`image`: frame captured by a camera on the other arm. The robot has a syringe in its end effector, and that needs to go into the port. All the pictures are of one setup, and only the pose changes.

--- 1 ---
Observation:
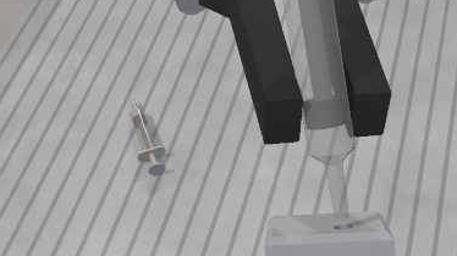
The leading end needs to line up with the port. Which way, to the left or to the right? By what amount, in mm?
0.1 mm right
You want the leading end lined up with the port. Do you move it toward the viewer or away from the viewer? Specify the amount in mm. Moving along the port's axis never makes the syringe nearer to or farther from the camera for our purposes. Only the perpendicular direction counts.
0.1 mm away

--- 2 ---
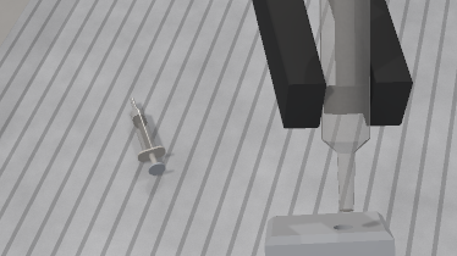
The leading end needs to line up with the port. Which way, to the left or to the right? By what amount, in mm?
1.0 mm left
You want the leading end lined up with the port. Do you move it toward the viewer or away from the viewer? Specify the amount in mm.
3.9 mm away

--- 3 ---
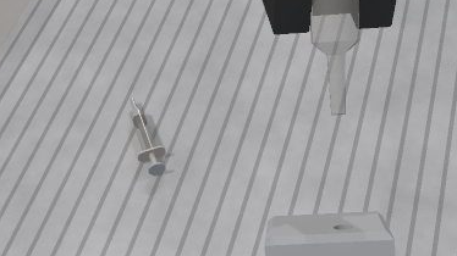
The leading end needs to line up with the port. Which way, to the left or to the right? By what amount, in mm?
0.0 mm
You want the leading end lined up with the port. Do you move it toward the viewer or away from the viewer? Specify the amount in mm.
0.0 mm

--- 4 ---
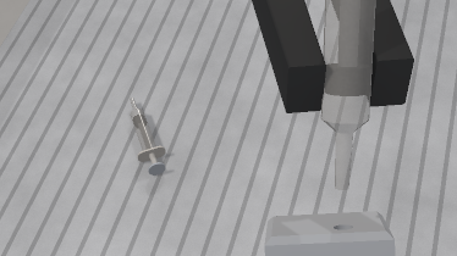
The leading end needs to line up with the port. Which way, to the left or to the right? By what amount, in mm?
0.1 mm left
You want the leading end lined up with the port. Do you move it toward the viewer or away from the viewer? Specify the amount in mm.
0.2 mm away

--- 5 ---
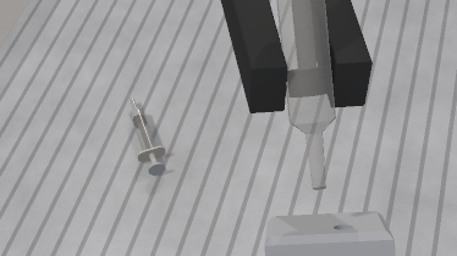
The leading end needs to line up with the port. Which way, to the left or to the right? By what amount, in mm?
5.3 mm right
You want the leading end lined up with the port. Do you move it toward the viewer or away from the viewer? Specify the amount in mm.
3.0 mm toward

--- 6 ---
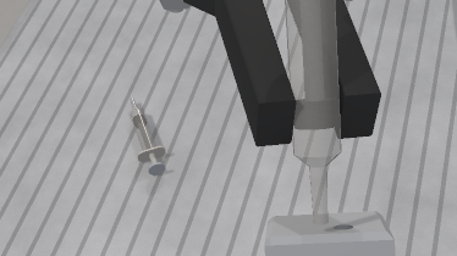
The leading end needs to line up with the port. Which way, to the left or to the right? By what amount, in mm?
5.2 mm right
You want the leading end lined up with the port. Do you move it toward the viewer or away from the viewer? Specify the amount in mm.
4.1 mm away

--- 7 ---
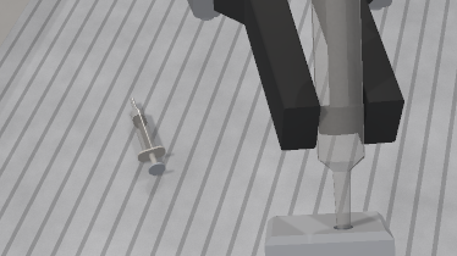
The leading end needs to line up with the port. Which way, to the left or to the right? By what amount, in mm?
0.1 mm left
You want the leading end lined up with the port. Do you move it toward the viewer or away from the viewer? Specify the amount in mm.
0.2 mm toward

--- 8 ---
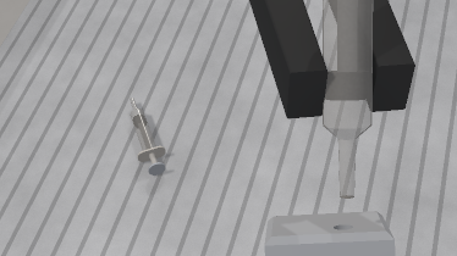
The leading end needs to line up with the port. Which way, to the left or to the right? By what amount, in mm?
1.2 mm left
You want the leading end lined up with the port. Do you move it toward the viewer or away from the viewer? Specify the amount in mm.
3.7 mm away
